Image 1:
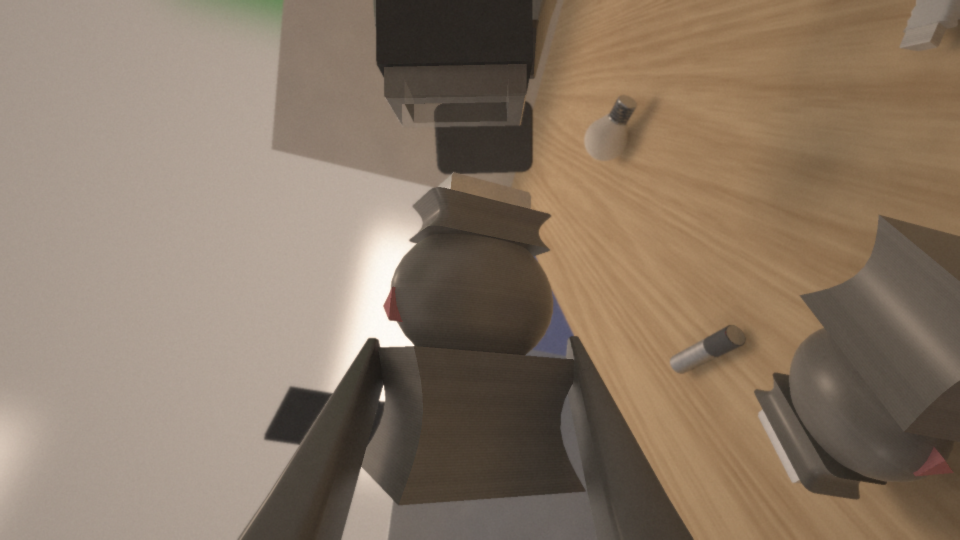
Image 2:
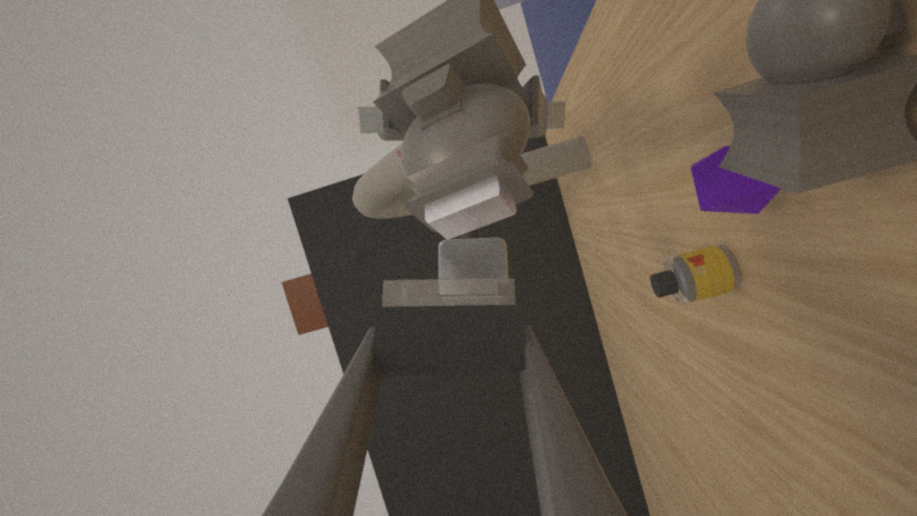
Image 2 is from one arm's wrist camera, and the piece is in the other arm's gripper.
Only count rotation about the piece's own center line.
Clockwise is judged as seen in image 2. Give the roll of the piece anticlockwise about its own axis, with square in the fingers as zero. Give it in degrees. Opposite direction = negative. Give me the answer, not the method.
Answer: 28
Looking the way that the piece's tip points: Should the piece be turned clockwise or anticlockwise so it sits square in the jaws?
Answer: anticlockwise
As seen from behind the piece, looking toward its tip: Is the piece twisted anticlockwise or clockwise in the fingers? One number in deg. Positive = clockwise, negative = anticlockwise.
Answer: 28
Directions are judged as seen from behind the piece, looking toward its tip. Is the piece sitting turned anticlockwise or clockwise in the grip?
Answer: clockwise
